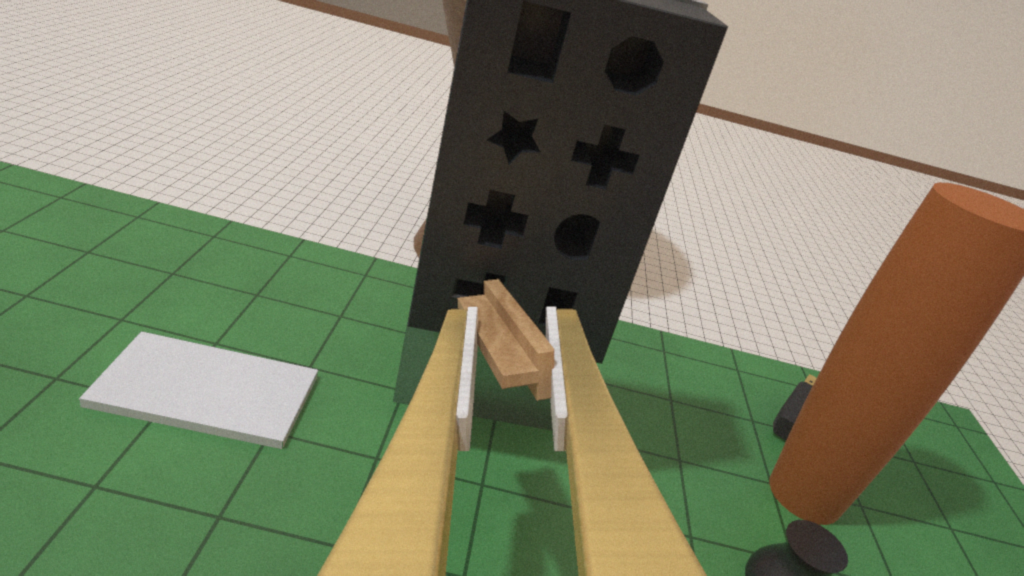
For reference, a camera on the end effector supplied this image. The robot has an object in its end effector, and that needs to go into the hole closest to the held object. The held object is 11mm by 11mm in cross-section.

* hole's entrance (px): [478, 292]
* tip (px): [478, 301]
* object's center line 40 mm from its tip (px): [519, 363]
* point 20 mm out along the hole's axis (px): [474, 333]
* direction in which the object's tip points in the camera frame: [-0.26, -0.31, 0.91]
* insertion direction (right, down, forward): [0.01, -0.52, 0.86]
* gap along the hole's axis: 8.9 mm
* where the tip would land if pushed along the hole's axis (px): [479, 283]
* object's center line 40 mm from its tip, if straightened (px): [468, 401]
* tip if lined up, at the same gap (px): [476, 309]
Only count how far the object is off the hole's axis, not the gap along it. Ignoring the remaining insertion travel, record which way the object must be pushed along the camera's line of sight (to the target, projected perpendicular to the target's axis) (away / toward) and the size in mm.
Away, 2.8 mm
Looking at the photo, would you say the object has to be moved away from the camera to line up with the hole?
Yes
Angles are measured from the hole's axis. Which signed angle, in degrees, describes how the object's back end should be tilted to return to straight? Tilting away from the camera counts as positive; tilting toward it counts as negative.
+14°
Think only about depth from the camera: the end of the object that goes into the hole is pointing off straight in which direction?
Away from the camera
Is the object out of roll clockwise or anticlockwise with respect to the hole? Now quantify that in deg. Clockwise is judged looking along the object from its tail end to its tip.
anticlockwise, 13 deg
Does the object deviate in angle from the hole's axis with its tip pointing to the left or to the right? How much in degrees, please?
left, 14 deg
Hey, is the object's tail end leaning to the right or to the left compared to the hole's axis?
right
